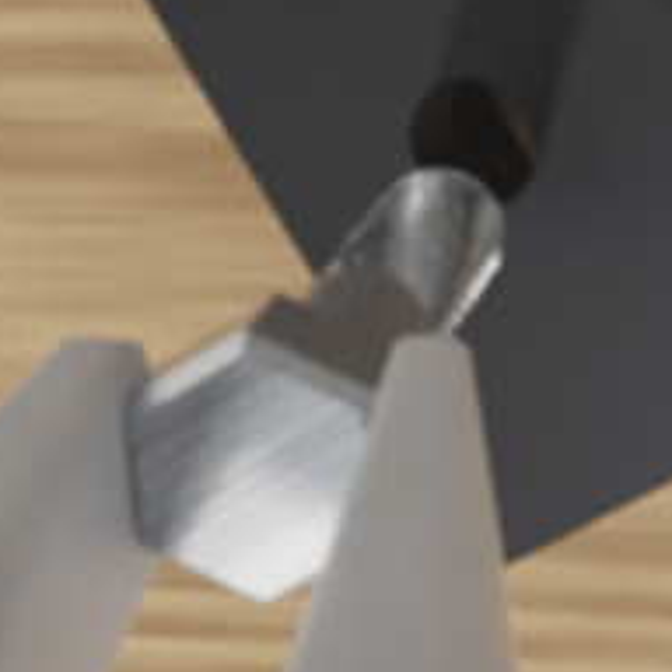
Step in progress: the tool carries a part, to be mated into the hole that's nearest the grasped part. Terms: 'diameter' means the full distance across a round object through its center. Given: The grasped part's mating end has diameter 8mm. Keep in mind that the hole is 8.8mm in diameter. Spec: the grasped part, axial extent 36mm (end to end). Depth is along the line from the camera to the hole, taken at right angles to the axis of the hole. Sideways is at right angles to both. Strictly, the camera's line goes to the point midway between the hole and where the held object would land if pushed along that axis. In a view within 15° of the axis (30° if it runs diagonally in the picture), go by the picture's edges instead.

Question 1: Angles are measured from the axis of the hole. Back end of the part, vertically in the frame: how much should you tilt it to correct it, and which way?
8°, up
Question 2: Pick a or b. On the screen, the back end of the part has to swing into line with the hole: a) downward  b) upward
b
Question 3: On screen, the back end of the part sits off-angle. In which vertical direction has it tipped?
Down
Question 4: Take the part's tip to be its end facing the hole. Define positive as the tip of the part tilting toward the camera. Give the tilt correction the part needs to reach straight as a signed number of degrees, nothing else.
13
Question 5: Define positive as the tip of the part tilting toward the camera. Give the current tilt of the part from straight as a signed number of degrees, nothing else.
-13
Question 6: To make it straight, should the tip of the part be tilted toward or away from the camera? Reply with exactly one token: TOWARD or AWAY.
TOWARD
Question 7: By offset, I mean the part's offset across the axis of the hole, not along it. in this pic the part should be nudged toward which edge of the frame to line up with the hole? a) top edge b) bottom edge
a
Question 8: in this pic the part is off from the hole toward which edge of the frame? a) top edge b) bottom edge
b
